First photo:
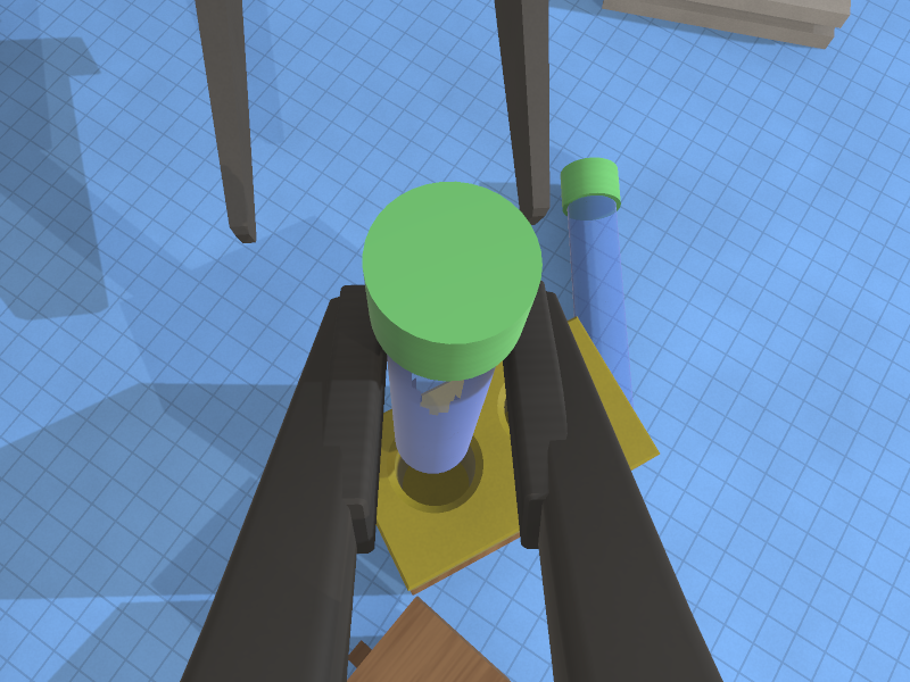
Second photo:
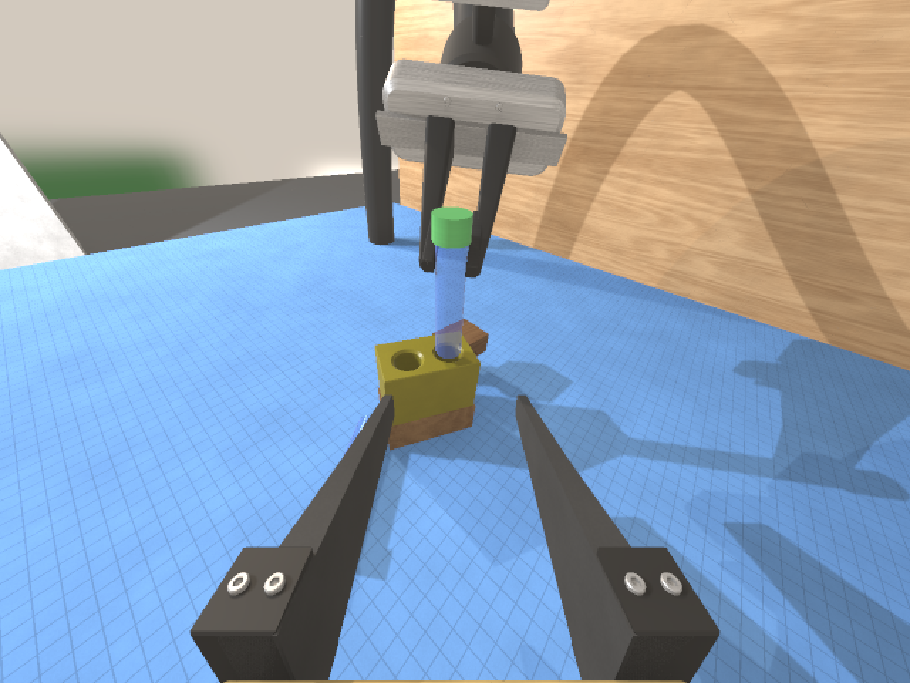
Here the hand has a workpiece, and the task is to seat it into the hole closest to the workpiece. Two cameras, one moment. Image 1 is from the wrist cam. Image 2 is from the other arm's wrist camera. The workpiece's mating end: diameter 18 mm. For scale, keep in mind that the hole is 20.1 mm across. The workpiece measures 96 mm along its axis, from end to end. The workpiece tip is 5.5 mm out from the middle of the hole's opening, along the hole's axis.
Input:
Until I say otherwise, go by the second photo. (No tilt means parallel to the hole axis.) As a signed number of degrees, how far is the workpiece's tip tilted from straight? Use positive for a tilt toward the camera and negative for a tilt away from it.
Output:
-2°
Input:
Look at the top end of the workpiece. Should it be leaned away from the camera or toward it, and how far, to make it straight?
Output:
Away from the camera, 2 degrees
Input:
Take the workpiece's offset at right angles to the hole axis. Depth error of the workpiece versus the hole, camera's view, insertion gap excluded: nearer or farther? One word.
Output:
nearer
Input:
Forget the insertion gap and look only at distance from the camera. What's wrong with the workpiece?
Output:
Too close to the camera.
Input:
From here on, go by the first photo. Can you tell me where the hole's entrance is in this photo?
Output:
(435, 463)
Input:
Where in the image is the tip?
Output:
(432, 437)
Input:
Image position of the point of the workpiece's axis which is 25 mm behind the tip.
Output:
(435, 410)
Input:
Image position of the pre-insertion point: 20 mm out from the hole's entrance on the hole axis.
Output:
(434, 450)
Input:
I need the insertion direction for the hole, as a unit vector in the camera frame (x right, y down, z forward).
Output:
[-0.01, 0.30, 0.95]
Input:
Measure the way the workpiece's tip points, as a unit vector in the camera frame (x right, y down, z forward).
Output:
[-0.05, 0.33, 0.94]
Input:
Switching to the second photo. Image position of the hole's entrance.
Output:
(448, 352)
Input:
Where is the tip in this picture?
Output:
(448, 351)
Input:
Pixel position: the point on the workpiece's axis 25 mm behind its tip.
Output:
(449, 323)
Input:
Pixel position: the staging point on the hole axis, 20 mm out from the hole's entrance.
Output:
(449, 330)
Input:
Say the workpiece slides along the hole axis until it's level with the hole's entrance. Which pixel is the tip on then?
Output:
(447, 356)
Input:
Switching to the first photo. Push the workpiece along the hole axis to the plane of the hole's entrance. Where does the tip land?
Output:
(432, 441)
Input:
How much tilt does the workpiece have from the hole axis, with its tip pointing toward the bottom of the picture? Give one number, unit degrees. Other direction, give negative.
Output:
+2
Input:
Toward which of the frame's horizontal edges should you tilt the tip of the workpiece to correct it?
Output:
Toward the top edge
